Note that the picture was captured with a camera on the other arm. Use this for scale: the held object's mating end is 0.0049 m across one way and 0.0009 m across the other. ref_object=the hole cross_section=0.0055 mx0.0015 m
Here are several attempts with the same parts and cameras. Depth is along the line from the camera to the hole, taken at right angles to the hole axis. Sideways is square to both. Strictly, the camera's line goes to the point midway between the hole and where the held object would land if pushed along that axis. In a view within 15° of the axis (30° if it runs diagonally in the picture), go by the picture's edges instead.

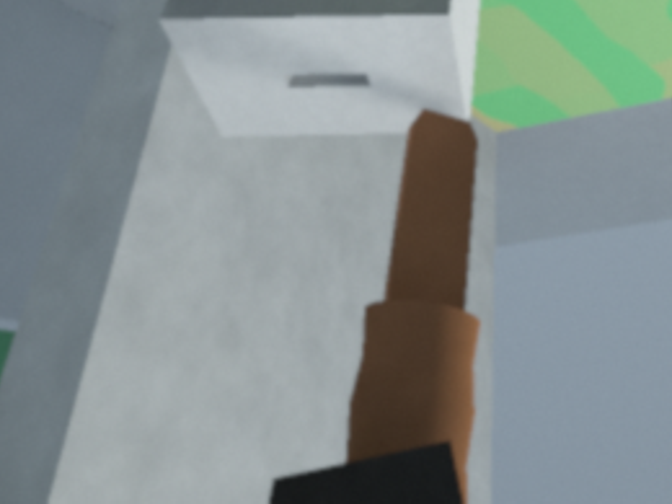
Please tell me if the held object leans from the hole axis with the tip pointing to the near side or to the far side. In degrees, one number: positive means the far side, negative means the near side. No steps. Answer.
0
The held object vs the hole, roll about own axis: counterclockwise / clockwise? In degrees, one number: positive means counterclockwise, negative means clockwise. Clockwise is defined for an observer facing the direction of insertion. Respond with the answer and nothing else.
-31
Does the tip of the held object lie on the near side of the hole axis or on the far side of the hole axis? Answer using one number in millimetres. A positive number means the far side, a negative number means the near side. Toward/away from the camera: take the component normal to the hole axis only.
1.7
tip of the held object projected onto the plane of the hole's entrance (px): [446, 107]
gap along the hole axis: 0.7 mm

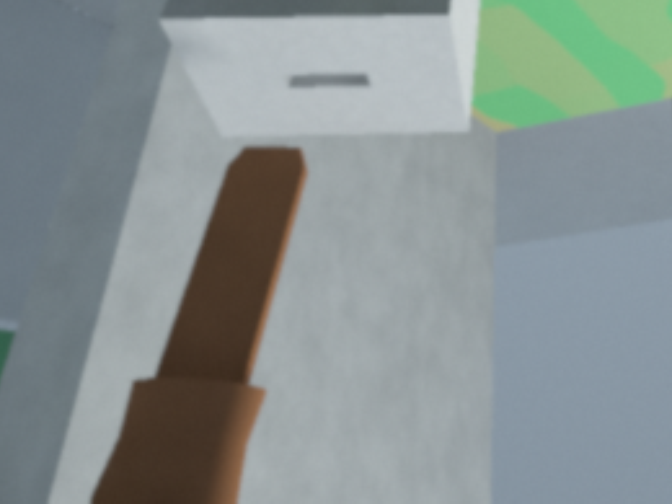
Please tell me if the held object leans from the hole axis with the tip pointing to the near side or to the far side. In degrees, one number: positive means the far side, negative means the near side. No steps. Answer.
-6
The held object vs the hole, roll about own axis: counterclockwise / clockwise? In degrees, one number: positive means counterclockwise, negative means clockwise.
4
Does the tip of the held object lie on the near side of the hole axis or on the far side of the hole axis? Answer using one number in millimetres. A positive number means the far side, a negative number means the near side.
1.0
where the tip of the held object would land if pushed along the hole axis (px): [292, 83]
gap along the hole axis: 4.8 mm
